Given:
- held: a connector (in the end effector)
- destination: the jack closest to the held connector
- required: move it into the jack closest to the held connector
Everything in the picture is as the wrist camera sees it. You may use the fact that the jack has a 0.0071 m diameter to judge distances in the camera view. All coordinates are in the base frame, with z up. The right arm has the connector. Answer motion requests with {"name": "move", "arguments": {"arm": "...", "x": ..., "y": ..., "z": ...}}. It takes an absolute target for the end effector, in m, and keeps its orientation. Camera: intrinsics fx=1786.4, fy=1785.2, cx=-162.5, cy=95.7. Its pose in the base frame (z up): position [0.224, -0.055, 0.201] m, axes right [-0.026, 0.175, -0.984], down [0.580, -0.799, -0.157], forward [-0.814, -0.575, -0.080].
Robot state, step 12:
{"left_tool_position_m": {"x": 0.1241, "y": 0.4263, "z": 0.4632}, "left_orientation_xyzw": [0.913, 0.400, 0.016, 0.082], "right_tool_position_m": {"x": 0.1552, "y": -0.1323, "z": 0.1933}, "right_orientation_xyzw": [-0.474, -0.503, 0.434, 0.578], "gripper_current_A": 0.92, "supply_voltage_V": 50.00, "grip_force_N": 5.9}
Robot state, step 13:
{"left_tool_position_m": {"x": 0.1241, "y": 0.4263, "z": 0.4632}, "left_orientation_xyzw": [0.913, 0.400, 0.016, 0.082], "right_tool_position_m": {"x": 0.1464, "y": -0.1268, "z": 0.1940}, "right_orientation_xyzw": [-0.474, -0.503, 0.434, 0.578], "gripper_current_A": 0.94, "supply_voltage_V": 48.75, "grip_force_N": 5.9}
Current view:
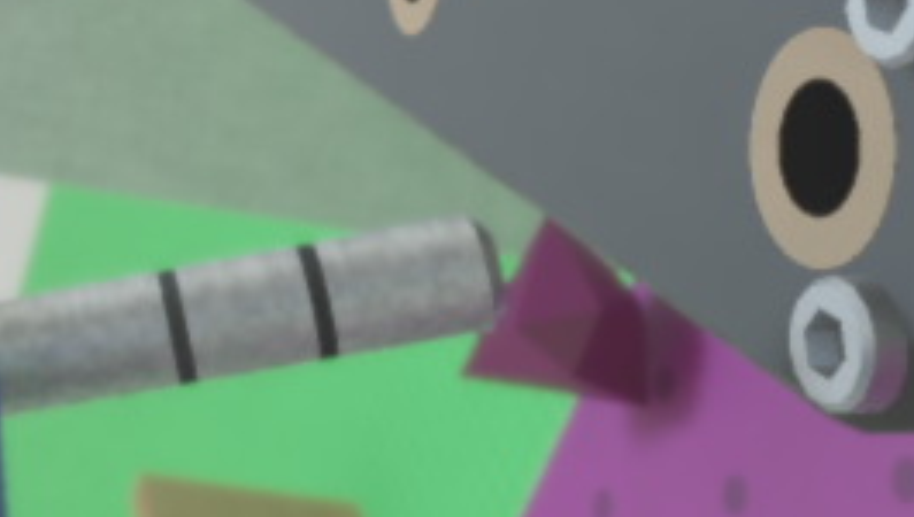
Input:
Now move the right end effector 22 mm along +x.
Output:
{"name": "move", "arguments": {"arm": "right", "x": 0.1684, "y": -0.1268, "z": 0.1940}}
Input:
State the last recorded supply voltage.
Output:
48.75 V
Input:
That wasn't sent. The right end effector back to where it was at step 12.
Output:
{"name": "move", "arguments": {"arm": "right", "x": 0.1552, "y": -0.1323, "z": 0.1933}}
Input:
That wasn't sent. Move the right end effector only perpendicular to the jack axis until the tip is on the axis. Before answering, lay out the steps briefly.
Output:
Now at {"x": 0.1464, "y": -0.1268, "z": 0.1940}
Move by {"x": 0.0012, "y": 0.0093, "z": 0.0012}
x: 0.1464 + 0.0012 = 0.1476
y: -0.1268 + 0.0093 = -0.1175
z: 0.1940 + 0.0012 = 0.1952
Answer: {"name": "move", "arguments": {"arm": "right", "x": 0.1476, "y": -0.1175, "z": 0.1952}}
